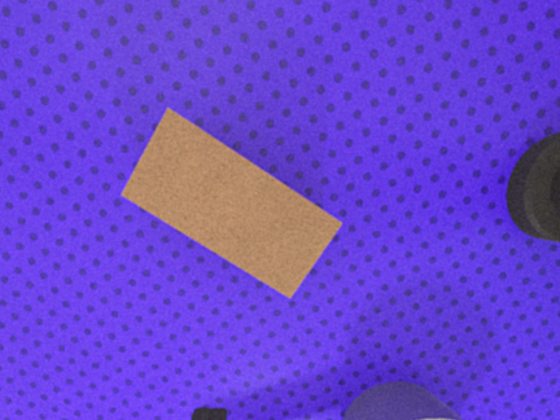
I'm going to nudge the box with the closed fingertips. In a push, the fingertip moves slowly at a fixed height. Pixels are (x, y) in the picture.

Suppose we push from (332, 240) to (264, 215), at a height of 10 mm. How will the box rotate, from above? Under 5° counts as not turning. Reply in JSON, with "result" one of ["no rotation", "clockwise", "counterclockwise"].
{"result": "no rotation"}
